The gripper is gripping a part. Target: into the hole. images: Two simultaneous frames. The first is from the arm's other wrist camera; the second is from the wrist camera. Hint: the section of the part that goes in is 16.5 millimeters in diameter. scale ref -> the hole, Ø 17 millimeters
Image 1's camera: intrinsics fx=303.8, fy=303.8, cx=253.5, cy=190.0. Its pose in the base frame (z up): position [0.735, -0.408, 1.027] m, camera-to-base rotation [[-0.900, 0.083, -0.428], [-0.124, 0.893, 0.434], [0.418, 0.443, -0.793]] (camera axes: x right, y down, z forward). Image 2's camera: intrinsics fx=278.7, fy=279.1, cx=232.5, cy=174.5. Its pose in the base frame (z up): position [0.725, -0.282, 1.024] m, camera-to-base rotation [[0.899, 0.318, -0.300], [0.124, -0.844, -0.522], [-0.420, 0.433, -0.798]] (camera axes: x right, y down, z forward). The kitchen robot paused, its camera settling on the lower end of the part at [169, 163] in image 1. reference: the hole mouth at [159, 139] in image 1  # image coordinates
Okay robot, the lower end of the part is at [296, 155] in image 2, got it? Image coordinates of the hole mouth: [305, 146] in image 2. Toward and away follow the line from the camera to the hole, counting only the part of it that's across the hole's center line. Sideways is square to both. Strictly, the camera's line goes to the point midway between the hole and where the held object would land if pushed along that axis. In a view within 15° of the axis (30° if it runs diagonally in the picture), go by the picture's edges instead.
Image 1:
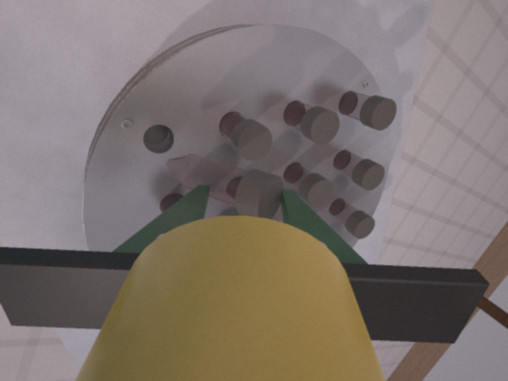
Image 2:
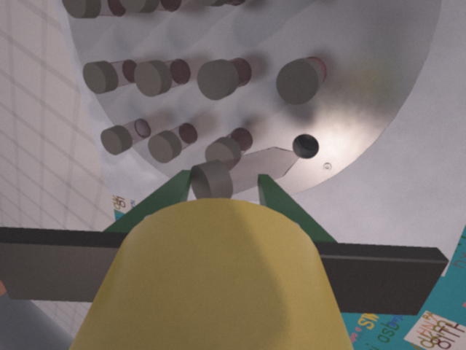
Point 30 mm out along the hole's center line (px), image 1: [169, 158]
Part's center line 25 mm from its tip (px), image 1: [206, 176]
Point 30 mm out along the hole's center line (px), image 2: [293, 166]
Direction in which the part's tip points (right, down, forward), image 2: [0.82, -0.26, 0.50]
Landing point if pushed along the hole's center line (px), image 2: [306, 140]
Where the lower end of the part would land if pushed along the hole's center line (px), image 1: [160, 146]
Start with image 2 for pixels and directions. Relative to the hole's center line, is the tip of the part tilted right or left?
Right
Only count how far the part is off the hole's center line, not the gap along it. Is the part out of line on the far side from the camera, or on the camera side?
On the camera side, 4.0 mm.
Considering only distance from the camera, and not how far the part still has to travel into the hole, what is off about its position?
It is too close to the camera
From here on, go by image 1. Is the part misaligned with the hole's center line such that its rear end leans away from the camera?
Yes
